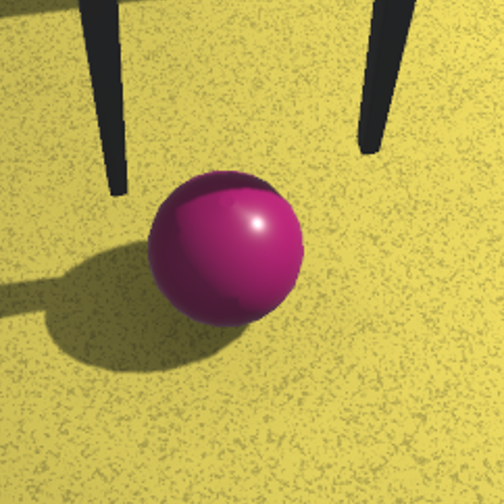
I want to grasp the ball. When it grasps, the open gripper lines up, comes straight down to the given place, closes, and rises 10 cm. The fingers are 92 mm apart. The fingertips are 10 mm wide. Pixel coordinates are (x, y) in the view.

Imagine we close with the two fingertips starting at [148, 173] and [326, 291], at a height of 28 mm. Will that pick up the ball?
Yes.
